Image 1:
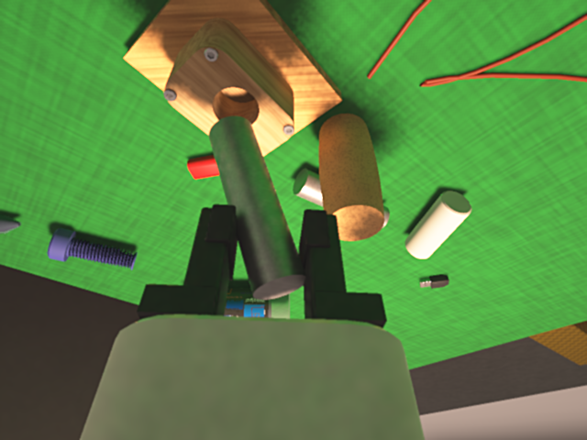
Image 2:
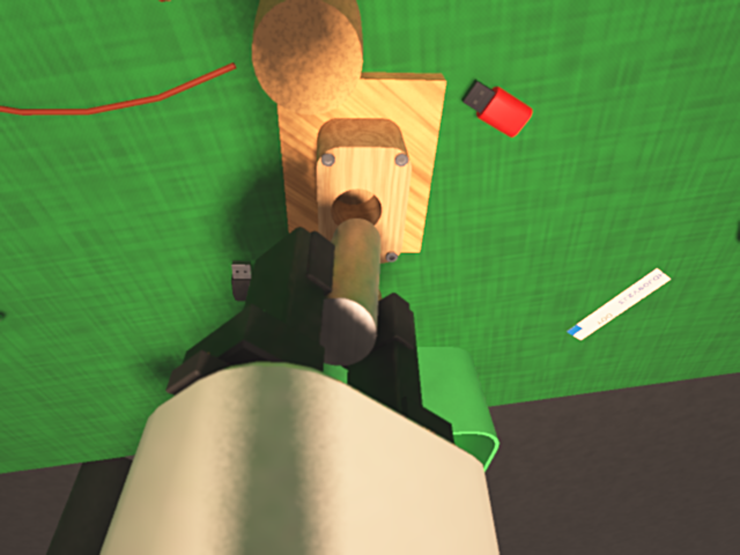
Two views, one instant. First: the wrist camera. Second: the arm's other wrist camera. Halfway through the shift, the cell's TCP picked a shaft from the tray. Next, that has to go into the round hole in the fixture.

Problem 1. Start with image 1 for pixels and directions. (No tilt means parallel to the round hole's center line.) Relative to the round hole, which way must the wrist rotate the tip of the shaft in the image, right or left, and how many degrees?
Right, 20 degrees
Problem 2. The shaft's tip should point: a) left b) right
b
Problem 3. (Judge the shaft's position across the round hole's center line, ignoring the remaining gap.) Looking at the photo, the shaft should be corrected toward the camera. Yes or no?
No
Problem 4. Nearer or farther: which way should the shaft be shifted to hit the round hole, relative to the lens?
Farther
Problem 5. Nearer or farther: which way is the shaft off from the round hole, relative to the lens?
Nearer
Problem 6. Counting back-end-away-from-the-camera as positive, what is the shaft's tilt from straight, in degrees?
5 degrees
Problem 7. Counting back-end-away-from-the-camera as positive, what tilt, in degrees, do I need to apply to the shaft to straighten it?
-5 degrees
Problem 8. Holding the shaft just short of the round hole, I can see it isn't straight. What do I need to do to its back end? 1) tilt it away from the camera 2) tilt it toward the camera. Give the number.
2
